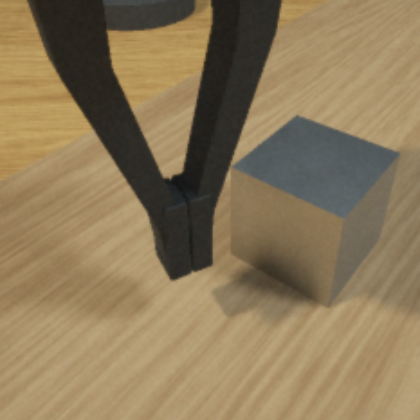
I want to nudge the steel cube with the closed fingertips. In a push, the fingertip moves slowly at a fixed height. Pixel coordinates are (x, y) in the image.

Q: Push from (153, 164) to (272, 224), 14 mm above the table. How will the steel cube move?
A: It slides, and turns counterclockwise by about 10° (seen from above).

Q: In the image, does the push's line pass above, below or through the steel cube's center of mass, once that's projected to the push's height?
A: Below it

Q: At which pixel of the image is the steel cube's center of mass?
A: (311, 206)

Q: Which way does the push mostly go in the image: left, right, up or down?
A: right
